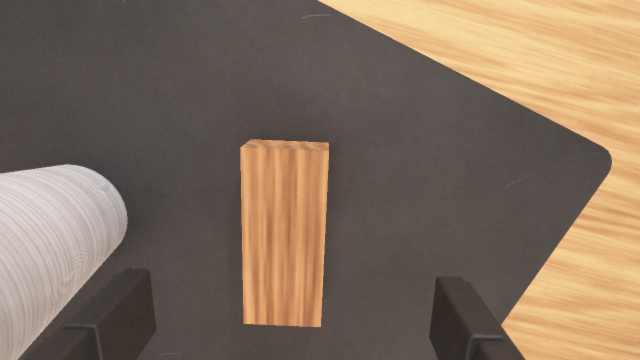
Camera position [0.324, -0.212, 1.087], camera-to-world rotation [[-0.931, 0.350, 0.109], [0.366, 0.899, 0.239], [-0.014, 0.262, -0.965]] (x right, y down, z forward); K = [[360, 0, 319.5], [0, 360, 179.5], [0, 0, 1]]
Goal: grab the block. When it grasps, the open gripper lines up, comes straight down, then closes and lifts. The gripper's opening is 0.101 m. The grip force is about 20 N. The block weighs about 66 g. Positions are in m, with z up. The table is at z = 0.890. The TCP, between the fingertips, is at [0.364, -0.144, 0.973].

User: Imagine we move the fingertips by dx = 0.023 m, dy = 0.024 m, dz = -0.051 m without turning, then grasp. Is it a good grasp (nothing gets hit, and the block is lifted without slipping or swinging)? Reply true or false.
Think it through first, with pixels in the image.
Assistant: Open fingertips: [181, 294] and [375, 299]
Their height above the table: 0.033 m
Way in: clear.
Between the pads: nothing. They close 0.007 m short of it.
Answer: false

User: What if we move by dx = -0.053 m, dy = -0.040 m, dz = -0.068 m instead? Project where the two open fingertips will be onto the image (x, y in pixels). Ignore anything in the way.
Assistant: [270, 124] and [472, 128]

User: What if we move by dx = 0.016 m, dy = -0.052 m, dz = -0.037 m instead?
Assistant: [103, 164] and [336, 169]

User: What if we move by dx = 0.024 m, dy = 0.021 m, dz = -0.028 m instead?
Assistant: [158, 317] and [377, 323]
